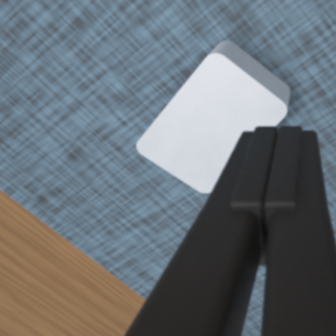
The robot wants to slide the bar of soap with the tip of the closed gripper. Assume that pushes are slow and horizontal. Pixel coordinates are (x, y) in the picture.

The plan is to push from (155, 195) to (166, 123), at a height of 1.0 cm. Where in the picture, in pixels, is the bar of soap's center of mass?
(215, 118)

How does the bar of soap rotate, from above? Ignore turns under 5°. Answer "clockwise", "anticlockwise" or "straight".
clockwise
